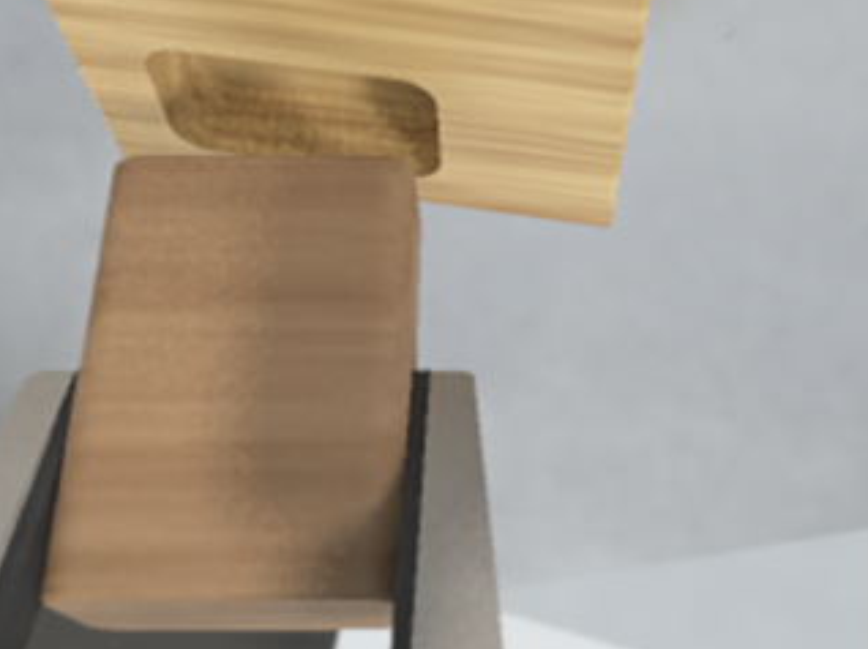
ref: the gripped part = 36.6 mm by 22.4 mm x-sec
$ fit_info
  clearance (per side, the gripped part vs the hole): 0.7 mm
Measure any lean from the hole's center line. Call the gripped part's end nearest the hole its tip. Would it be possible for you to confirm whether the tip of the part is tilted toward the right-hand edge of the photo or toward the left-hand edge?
It is tilted toward the left-hand edge.
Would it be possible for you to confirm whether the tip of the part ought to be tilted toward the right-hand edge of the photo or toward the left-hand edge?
It ought to be tilted toward the right-hand edge.
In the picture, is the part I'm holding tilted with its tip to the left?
Yes
